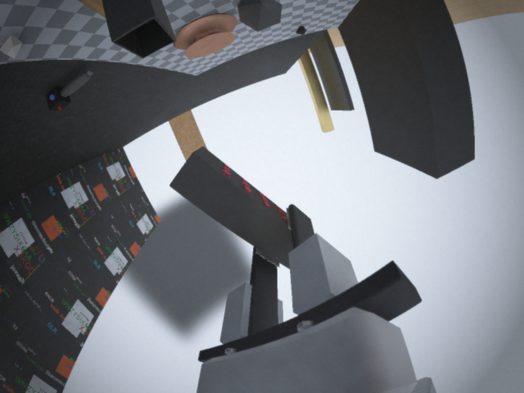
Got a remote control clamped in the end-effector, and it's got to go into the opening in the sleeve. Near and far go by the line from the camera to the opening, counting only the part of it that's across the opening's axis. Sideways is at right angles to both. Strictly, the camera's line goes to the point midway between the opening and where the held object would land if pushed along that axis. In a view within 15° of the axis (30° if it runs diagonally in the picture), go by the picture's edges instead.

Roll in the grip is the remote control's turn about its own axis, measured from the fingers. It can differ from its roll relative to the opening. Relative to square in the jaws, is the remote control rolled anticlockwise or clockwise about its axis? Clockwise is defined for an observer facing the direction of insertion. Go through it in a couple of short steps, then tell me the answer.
Across its tip, its midline runs from [177, 176] to [198, 149]
Square in the fingers, that would run from [179, 175] to [197, 150]
So it's rolled about 16° clockwise
So: clockwise
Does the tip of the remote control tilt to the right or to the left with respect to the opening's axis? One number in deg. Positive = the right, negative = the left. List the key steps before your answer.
Tip at [187, 163]
50 mm back along its center line: [265, 222]
If it were straight, that would be at [229, 245]
The difference has a component of 41.5 px to the right
At about 1.84 px/mm, that's 41.5 / 1.84 = 22.6 mm
Its rear end leans asin(22.6 / 50) = 27° that way, so its tip points to the left
So: -27
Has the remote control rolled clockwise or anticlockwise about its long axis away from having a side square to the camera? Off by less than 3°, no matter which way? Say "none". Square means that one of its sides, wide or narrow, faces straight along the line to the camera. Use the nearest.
anticlockwise
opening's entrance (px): [147, 40]
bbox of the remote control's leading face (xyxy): [169, 146, 202, 184]
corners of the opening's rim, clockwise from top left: [115, 41], [154, 18], [174, 41], [143, 57]
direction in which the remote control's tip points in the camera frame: [-0.74, -0.59, -0.31]
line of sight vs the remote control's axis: 87°
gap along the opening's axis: 66.8 mm
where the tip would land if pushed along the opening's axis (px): [140, 43]
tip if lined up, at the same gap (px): [194, 159]
